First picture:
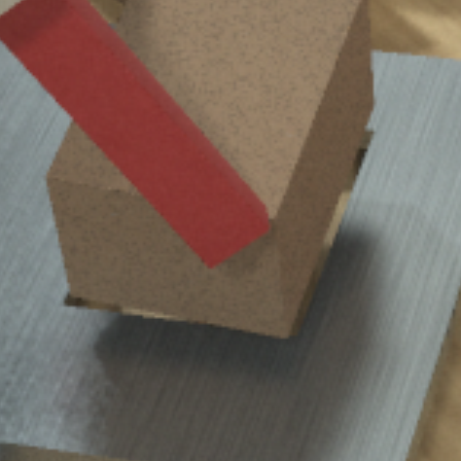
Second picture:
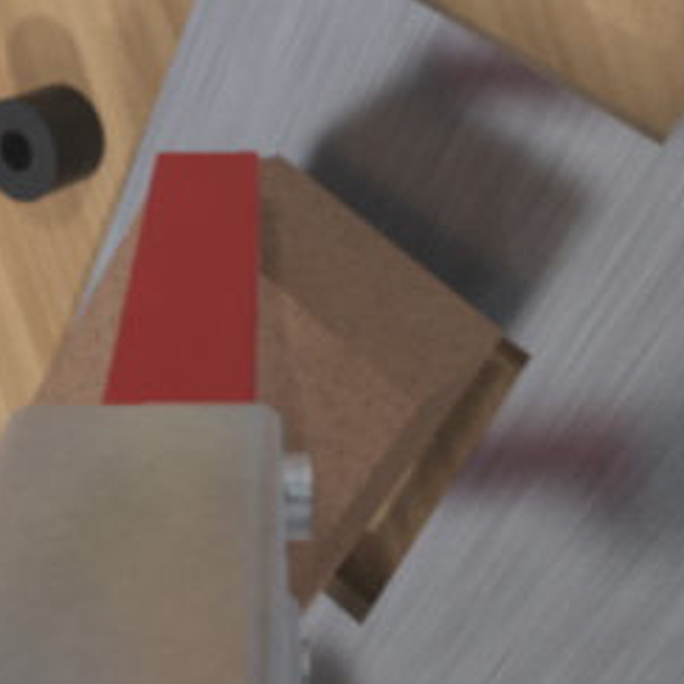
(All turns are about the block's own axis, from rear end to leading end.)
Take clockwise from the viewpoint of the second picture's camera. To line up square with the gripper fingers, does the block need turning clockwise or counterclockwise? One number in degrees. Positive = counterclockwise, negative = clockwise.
23
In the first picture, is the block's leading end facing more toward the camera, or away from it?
Away
